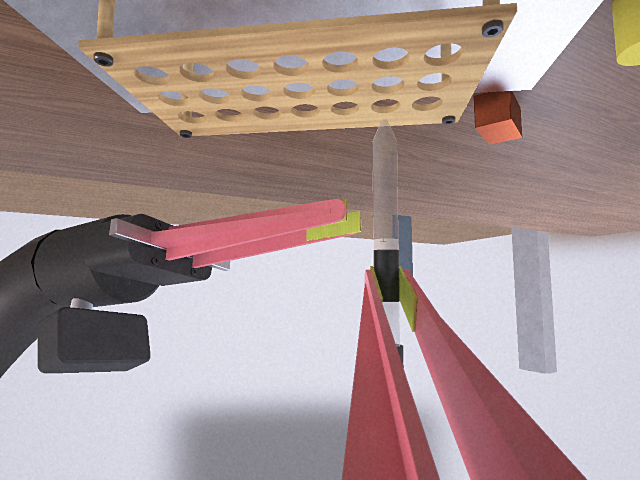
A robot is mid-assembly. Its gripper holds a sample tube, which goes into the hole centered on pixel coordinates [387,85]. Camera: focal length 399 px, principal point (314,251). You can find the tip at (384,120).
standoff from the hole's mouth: 11.4 mm
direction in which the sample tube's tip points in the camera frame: [0.00, -1.00, 0.07]

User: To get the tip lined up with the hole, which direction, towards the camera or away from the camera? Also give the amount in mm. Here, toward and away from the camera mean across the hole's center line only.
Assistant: 6.9 mm towards

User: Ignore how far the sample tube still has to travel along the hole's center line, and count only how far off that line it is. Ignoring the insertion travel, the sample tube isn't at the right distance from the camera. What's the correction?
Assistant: Bring it closer to the camera.
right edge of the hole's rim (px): (404,83)
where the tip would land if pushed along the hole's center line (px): (383,94)
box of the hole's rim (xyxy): [371, 76, 404, 93]
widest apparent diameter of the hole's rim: 33 px
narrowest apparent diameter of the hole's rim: 17 px

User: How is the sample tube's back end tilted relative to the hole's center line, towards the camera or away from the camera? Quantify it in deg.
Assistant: 2° away

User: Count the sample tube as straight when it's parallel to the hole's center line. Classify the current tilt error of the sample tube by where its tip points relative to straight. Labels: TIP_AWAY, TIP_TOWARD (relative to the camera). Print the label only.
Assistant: TIP_TOWARD

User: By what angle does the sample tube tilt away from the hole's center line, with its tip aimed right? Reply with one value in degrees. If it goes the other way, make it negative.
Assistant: 0
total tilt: 2°
